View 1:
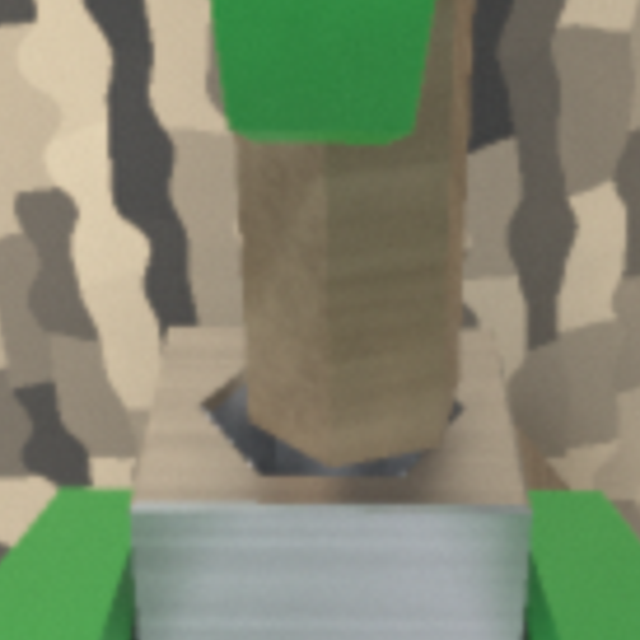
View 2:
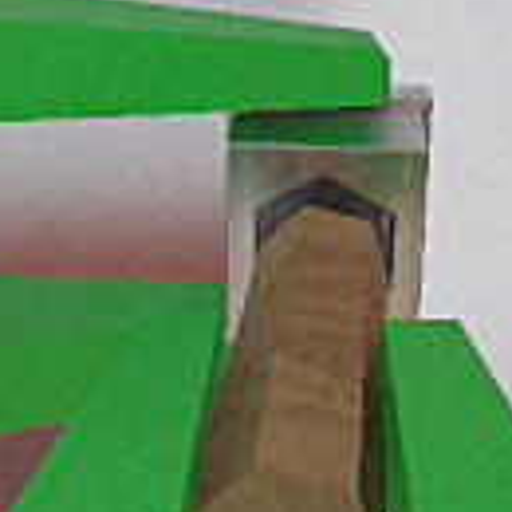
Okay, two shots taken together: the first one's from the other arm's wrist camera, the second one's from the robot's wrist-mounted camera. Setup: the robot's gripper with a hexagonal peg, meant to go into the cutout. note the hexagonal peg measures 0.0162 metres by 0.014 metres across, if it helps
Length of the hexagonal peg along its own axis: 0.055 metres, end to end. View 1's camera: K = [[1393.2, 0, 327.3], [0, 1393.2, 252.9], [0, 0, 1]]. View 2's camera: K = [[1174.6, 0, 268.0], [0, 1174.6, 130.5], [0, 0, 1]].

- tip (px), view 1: [356, 401]
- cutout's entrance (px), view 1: [331, 406]
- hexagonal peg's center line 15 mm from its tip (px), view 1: [355, 221]
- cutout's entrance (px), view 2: [323, 250]
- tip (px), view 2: [323, 265]
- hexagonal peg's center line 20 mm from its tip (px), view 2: [312, 341]
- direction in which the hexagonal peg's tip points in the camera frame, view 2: [0.10, -0.29, 0.95]
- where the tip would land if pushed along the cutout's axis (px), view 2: [323, 263]
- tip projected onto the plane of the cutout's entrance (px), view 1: [356, 406]

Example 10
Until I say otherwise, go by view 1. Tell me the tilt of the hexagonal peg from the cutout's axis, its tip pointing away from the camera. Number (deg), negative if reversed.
2

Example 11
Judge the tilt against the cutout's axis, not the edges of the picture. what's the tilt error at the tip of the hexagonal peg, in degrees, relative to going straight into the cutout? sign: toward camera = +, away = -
-2°

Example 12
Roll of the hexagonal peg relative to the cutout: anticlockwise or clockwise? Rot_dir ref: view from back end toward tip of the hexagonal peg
anticlockwise

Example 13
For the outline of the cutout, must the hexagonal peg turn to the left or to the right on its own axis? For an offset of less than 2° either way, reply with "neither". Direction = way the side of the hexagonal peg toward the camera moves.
left

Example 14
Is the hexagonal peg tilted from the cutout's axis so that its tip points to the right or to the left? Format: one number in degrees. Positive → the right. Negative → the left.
1
